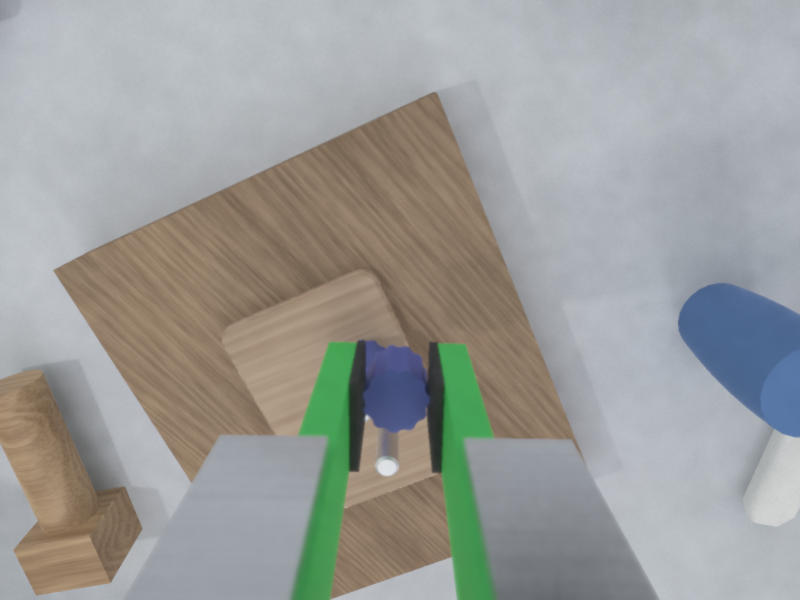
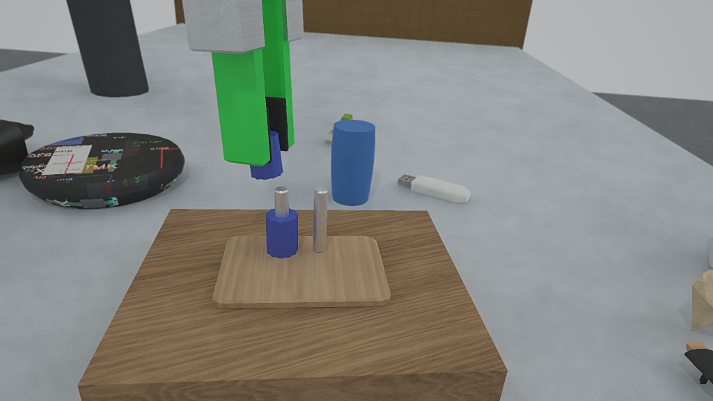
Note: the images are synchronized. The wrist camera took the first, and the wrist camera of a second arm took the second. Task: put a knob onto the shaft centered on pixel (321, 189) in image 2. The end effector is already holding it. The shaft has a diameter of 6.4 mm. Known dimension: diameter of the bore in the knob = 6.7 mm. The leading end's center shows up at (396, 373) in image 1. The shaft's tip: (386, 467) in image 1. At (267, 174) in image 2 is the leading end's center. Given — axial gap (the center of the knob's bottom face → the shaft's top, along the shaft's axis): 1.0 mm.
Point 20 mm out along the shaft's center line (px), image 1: (384, 517)
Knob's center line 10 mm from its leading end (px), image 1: (396, 387)
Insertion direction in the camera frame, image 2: [-0.06, 0.90, 0.44]
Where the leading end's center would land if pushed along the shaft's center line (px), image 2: (267, 176)
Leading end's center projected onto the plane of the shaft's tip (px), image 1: (396, 371)
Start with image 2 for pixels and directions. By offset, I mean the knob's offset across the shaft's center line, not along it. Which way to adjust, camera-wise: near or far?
Near.
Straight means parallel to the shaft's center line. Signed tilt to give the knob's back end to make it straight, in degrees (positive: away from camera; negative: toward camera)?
-3°
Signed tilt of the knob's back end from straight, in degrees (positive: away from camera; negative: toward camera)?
+3°
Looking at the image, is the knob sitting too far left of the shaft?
Yes
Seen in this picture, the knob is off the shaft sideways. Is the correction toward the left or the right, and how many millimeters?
Toward the right, 25 mm
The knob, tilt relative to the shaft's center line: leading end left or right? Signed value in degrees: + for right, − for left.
6
